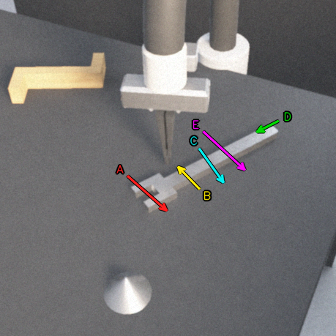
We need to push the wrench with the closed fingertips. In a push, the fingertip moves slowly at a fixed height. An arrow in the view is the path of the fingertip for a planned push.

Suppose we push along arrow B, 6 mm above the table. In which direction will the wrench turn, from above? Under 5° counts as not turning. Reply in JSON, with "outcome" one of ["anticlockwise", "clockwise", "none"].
{"outcome": "clockwise"}
